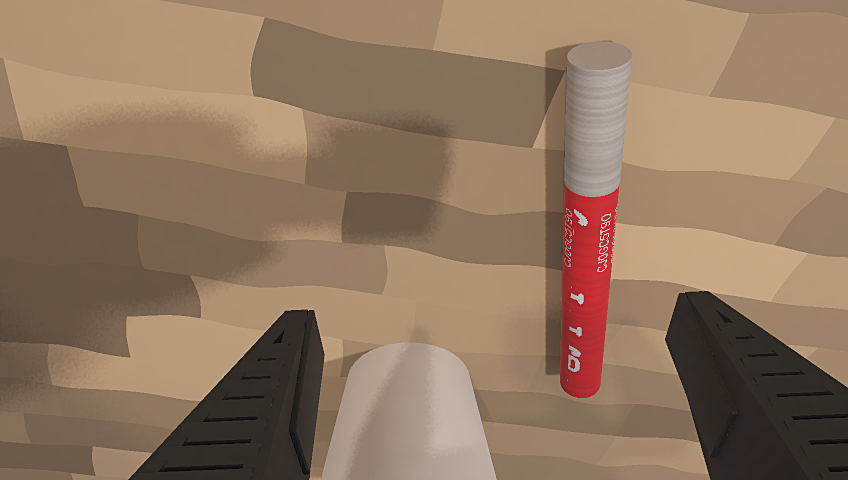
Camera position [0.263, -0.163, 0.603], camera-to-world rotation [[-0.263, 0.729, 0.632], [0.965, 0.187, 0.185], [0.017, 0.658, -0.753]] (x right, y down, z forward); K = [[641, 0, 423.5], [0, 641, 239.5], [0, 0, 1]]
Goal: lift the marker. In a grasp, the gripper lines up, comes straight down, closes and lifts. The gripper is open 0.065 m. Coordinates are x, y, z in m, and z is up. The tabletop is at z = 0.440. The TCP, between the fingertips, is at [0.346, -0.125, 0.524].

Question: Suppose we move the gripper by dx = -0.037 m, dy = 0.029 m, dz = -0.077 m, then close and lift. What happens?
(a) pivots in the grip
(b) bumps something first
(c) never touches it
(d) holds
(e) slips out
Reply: c

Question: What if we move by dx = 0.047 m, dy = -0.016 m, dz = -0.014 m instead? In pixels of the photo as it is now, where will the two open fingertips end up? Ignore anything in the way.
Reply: [228, 401] and [495, 389]

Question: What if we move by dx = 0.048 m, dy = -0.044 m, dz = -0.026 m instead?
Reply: [125, 346] and [383, 335]

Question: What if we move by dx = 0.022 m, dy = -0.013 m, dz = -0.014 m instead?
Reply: [250, 337] and [546, 323]

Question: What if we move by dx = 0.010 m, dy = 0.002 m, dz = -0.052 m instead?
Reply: [341, 204] and [594, 191]
